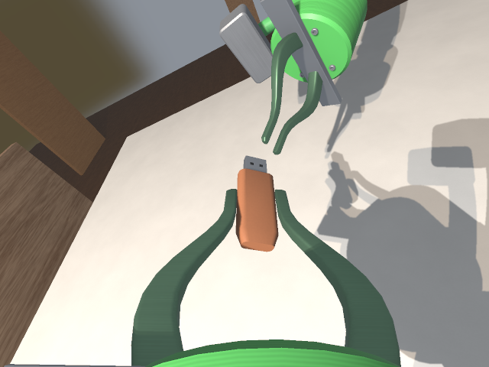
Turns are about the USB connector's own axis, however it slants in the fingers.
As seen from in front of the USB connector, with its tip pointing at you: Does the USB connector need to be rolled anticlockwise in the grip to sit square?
no
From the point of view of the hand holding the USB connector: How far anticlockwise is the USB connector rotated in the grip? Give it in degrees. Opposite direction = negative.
-17
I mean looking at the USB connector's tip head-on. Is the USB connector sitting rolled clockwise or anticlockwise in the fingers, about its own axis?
anticlockwise
